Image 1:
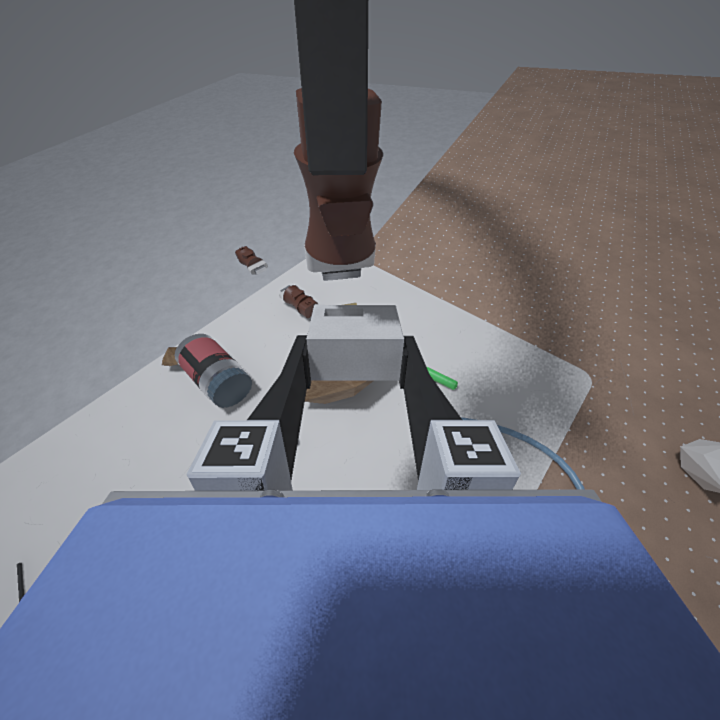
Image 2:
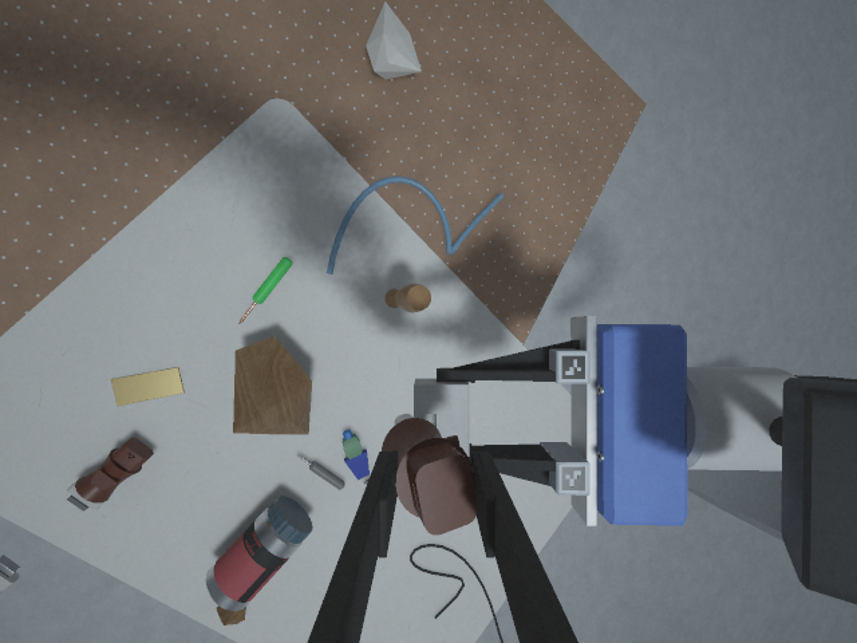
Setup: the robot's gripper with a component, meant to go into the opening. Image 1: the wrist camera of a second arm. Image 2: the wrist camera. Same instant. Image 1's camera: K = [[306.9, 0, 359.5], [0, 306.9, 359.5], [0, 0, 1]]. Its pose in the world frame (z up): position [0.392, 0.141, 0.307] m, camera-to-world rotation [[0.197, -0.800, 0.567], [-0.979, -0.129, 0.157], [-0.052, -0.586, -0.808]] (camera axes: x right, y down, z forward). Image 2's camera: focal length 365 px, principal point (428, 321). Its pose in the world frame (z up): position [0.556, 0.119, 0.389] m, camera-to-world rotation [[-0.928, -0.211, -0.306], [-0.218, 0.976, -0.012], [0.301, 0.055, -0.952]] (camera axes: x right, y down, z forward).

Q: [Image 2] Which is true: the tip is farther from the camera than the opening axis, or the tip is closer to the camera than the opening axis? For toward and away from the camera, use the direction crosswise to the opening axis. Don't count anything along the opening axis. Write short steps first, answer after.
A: Image 2: tip at (405, 441), opening at (429, 430)
Image 1: tip at (340, 274), opening at (343, 312)
Let g be the gap along the axis, d the offset away from image 2's camera, and s the offset to the right in image 2
s ≈ -11.4 mm
In image 2 it looks 4.8 mm out along the axis: 0.27 g + 0.96 d + 0.1 s = 4.8
In image 1 it looks 16.8 mm out along the axis: 0.89 g + 0.06 d - 0.46 s = 16.8
Solving: g = 12.8 mm, d = 2.6 mm
Answer: farther
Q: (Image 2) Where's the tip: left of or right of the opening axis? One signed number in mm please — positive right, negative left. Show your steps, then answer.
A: Tip at (405, 441), opening at (429, 430)
Gap along the axis ≈ 12.9 mm
Pushed straight in, it lands at (407, 433)
Its miss has a component of 21.8 px left
Scale that way ≈ 1.91 px/mm
Offset = 21.8 / 1.91 = 11.4 mm
Answer: -11.4
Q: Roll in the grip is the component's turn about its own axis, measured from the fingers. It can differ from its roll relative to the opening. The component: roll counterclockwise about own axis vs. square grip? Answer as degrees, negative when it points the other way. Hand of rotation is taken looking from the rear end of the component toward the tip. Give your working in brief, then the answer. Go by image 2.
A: Across its tip, its midline runs from (399, 443) to (412, 439)
Square in the fingers, that would run from (399, 441) to (412, 440)
So it's rolled about 11° counterclockwise
Answer: +11
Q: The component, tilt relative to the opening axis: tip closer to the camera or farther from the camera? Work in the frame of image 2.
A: farther
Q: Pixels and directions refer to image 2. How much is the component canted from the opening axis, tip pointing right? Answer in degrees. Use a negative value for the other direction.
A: -16
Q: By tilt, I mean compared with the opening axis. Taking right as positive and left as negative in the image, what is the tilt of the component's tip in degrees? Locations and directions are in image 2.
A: -16°
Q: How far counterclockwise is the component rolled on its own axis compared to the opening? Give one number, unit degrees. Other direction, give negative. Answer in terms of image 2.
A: +11
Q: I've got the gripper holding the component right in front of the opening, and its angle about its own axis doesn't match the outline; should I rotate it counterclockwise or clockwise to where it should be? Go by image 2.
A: Rotate it 11° clockwise.
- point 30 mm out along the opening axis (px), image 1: (342, 242)
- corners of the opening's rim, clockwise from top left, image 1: (325, 308), (363, 308), (363, 316), (323, 316)
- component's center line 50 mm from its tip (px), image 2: (436, 480)
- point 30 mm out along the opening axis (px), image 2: (429, 449)
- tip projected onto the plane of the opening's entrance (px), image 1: (341, 301)
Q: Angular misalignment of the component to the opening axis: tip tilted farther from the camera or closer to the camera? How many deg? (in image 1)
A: farther, 16°
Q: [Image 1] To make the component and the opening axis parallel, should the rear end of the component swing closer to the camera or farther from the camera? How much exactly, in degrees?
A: farther, 16°
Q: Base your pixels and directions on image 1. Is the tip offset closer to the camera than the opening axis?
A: no
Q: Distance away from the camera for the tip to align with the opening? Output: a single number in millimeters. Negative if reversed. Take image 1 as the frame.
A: -11.6
